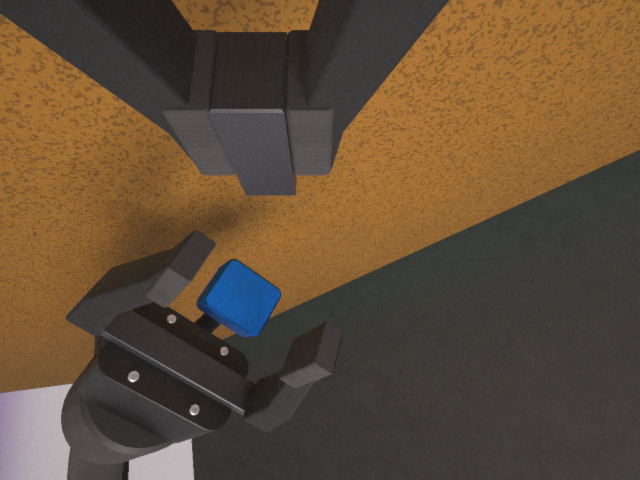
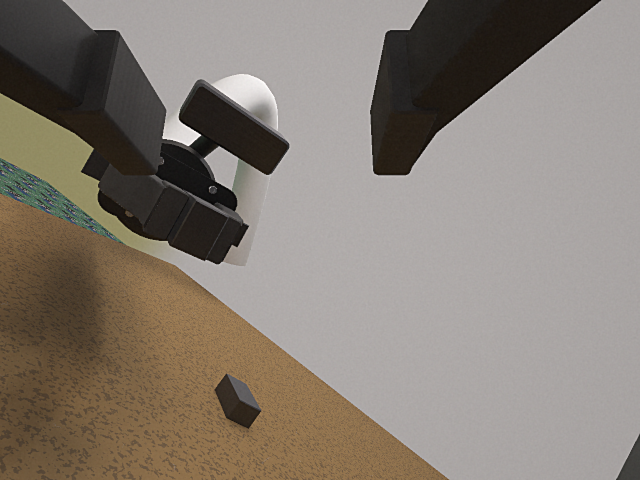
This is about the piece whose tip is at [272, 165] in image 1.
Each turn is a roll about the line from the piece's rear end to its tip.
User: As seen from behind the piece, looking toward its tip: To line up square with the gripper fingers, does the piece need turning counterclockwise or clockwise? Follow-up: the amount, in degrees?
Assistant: 0 degrees
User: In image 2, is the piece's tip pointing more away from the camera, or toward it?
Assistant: Toward
